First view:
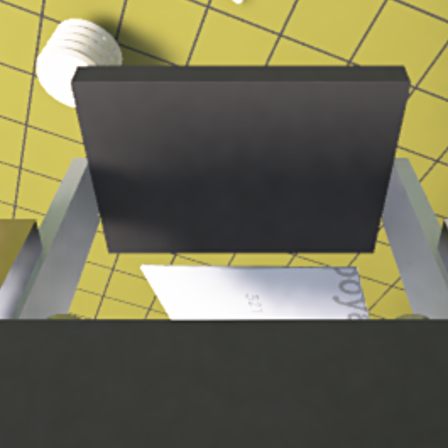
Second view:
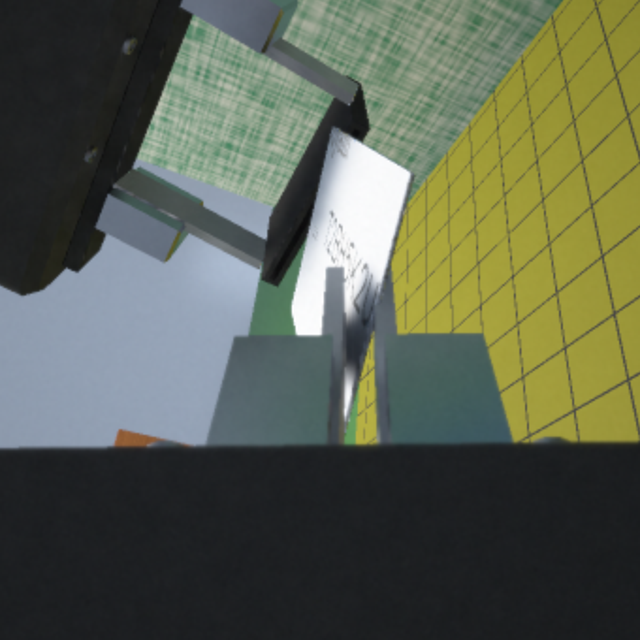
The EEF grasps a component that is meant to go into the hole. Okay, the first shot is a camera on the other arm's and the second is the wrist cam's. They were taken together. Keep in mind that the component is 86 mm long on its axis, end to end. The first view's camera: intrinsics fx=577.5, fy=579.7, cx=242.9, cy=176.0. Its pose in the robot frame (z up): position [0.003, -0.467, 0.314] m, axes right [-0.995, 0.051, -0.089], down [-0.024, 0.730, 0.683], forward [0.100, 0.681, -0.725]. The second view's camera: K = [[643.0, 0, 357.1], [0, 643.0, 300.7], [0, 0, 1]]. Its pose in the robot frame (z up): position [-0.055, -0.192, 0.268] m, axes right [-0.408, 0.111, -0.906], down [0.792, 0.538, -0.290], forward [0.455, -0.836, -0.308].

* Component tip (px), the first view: (241, 266)
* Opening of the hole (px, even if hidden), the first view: (241, 245)
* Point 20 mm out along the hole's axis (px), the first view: (241, 300)
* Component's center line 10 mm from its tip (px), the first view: (252, 292)
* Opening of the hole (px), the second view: (312, 210)
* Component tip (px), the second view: (312, 221)
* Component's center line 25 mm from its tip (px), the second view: (323, 243)
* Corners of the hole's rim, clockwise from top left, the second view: (354, 129), (360, 132), (275, 280), (269, 277)
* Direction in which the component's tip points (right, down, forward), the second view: [-0.17, -0.33, 0.93]
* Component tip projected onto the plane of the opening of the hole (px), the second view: (312, 210)
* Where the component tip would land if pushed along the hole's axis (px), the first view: (241, 244)
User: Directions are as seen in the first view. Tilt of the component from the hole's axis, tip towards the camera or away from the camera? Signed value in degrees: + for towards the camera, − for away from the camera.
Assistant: -1
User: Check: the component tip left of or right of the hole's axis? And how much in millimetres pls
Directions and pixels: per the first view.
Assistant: 0.1 mm right
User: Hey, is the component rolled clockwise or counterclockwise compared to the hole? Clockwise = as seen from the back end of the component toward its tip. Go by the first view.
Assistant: Counterclockwise
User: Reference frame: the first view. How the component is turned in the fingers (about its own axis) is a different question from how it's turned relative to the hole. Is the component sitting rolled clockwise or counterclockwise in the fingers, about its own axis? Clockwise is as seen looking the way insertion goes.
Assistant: Clockwise
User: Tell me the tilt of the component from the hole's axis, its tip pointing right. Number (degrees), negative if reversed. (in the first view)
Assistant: -16
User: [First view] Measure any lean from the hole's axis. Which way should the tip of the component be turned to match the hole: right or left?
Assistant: Right
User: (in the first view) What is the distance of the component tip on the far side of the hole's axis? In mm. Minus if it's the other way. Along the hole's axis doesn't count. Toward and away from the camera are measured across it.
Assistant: 0.1
